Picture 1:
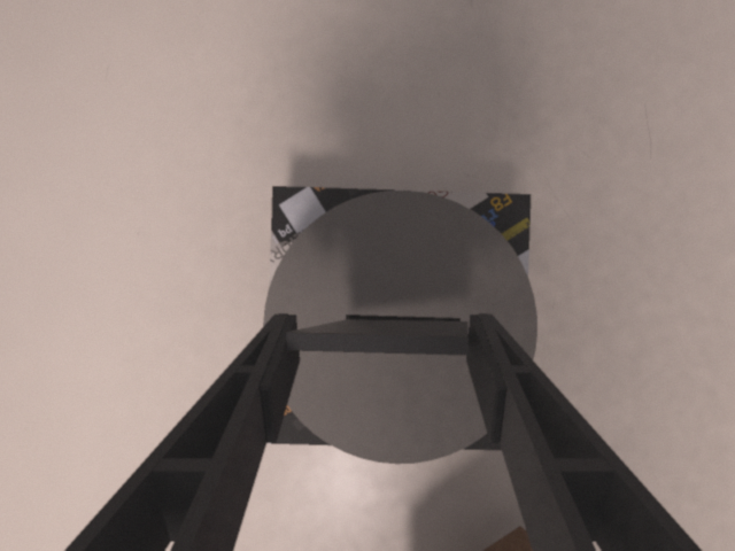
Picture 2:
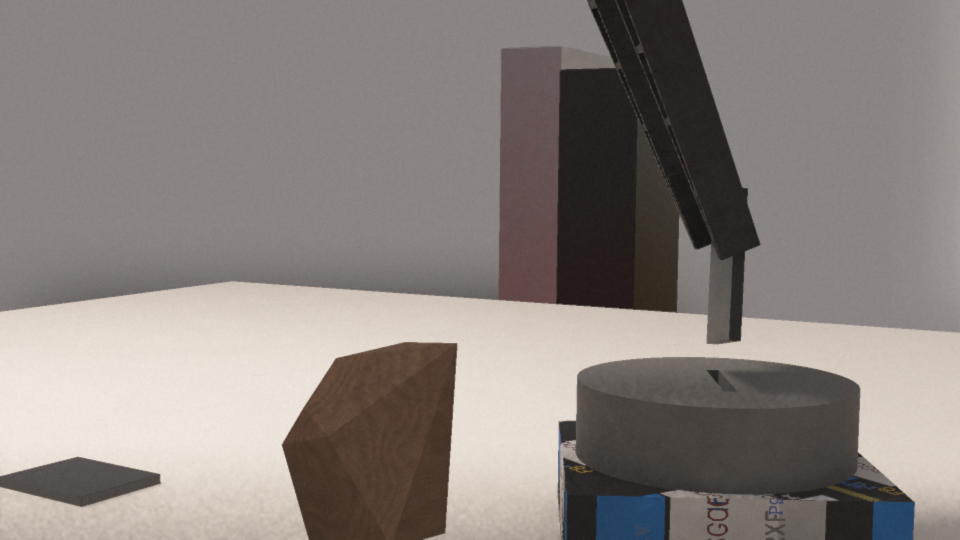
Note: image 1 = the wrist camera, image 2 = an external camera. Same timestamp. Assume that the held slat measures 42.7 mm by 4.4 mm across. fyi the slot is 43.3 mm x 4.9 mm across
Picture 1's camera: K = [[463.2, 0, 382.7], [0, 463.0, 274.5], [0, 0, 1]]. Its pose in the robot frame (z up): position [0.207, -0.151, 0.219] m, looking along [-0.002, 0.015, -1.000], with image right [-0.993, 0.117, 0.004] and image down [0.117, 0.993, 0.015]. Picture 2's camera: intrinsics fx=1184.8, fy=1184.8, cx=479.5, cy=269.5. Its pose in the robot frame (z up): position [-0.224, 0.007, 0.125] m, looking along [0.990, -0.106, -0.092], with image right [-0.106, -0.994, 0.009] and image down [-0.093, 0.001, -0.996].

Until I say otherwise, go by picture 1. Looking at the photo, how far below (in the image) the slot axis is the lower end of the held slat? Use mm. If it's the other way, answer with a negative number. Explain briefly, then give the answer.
Leading end at (405, 326), slot at (402, 322)
Gap along the axis ≈ 14.2 mm
Pushed straight in, it lands at (403, 322)
Its miss has a component of 0.5 px up in the image
Scale that way ≈ 2.64 px/mm
Offset = 0.5 / 2.64 = 0.2 mm
=> -0.2
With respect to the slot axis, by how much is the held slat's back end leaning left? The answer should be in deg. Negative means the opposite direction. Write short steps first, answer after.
Leading end at (405, 326)
50 mm back along its center line: (377, 341)
If it were straight, that would be at (415, 353)
The difference has a component of 37.8 px left
At about 4.17 px/mm, that's 37.8 / 4.17 = 9.1 mm
Its back end leans asin(9.1 / 50) = 10° that way, so its leading end points right
=> 10
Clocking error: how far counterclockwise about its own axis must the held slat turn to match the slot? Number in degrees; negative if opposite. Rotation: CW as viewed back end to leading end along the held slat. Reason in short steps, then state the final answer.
Across its leading end, its midline runs from (405, 333) to (405, 320)
Matched to the slot, that would run from (404, 333) to (405, 320)
So it's rolled about 2° counterclockwise
=> -2
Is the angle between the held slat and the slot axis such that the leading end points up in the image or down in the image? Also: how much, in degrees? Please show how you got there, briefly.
Leading end at (405, 326)
50 mm back along its center line: (377, 341)
If it were straight, that would be at (415, 353)
The difference has a component of 11.4 px up in the image
At about 4.16 px/mm, that's 11.4 / 4.16 = 2.7 mm
Its back end leans asin(2.7 / 50) = 3° that way, so its leading end points down in the image
=> 3 degrees down
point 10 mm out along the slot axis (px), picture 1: (404, 325)
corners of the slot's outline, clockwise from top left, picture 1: (345, 314), (460, 317), (459, 330), (345, 327)
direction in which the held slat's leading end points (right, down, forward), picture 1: [0.18, 0.04, 0.98]
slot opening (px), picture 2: (721, 380)
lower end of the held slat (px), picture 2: (722, 342)
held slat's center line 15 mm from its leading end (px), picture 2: (724, 302)
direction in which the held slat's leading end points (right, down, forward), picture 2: [-0.07, 0.99, -0.09]
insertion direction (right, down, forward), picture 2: [-0.01, 1.00, 0.09]
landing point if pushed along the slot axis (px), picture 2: (721, 380)
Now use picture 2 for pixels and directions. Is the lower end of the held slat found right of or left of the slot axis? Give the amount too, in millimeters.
0.2 mm right
